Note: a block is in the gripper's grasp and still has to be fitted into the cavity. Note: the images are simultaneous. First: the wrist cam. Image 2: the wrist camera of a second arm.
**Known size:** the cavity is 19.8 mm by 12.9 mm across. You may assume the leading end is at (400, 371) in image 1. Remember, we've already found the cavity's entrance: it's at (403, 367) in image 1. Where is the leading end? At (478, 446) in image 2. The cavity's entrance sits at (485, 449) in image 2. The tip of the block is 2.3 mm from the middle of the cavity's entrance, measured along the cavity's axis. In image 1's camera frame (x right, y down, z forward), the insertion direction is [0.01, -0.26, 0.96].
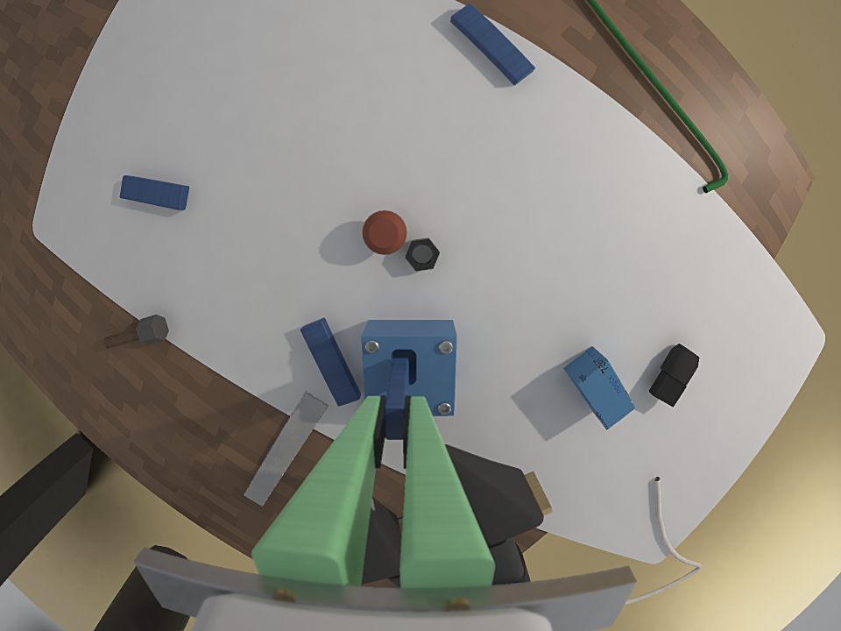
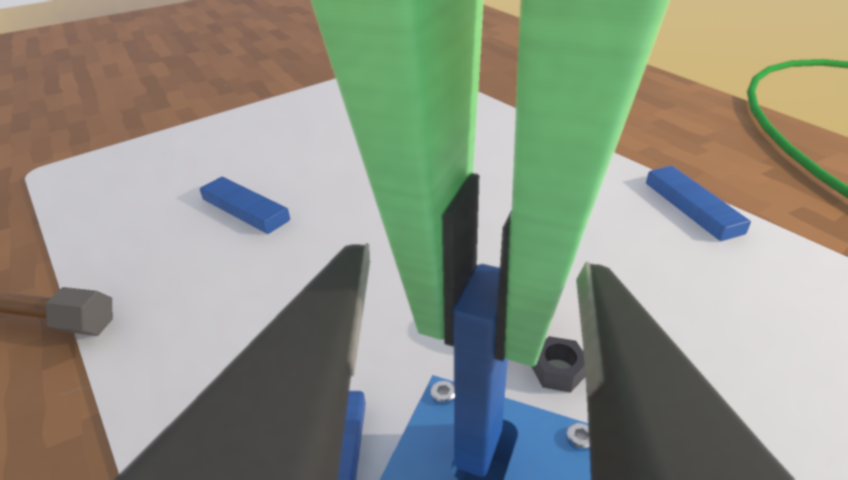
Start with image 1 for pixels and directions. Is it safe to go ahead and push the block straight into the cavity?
Yes. It's lined up and straight, so slide it straight in.

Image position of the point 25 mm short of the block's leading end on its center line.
(398, 393)

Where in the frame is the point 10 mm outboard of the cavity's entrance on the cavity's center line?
(402, 375)

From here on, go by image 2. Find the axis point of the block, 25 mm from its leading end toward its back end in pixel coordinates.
(481, 381)

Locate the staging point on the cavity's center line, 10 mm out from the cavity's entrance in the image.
(486, 425)

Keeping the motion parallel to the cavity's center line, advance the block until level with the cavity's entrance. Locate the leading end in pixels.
(478, 451)

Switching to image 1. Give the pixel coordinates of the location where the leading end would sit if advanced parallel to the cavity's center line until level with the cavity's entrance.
(401, 369)
